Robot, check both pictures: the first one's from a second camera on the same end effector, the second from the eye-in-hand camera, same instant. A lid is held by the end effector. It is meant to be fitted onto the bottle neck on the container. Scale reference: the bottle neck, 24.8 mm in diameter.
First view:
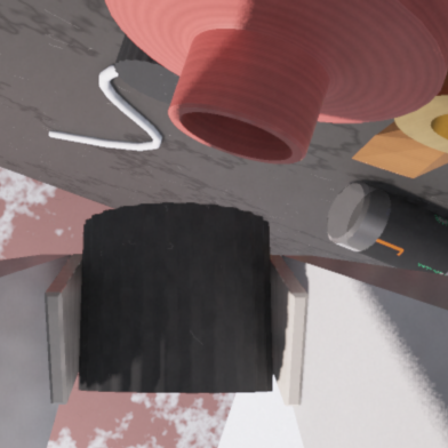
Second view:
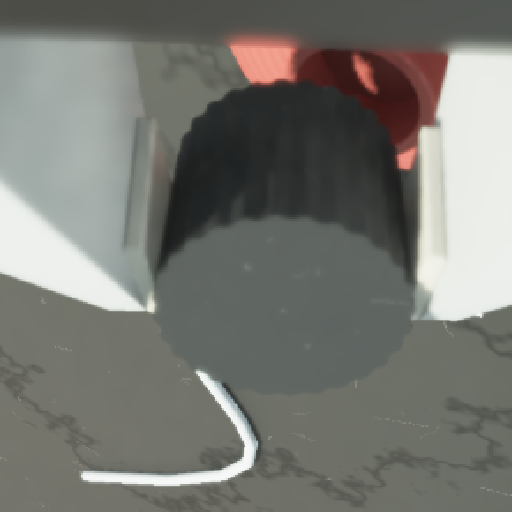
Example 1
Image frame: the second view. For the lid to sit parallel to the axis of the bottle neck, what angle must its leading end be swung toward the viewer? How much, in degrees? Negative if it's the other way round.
13

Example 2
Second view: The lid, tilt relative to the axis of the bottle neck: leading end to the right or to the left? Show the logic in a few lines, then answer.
Leading end at (288, 172)
20 mm back along its center line: (285, 271)
If it were straight, that would be at (235, 278)
The difference has a component of 41.7 px to the right
At about 7.85 px/mm, that's 41.7 / 7.85 = 5.3 mm
Its tail end leans asin(5.3 / 20) = 15° that way, so its leading end points to the left
Answer: Left
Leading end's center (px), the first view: (176, 228)
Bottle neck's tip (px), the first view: (235, 137)
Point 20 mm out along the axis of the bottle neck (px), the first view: (198, 247)
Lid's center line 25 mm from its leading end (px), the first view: (175, 376)
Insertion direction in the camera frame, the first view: [0.32, -0.95, 0.02]
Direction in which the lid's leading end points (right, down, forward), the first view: [0.01, -0.99, 0.17]
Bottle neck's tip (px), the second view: (356, 100)
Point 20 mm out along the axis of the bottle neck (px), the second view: (314, 190)
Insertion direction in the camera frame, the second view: [0.33, -0.71, 0.63]
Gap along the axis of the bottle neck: 18.2 mm
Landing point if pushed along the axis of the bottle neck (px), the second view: (328, 92)
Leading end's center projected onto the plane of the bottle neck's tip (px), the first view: (210, 129)
